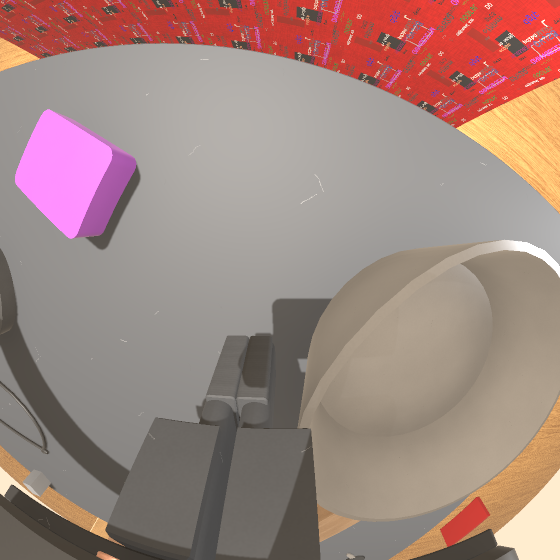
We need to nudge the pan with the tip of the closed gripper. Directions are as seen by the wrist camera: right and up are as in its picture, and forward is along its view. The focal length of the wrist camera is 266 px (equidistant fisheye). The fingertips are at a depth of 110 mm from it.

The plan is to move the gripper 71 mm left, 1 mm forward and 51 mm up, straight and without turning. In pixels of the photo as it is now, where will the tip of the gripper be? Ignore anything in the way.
(110, 245)

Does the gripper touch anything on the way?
No

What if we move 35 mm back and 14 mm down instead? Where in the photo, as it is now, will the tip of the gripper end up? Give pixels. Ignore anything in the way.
(241, 430)
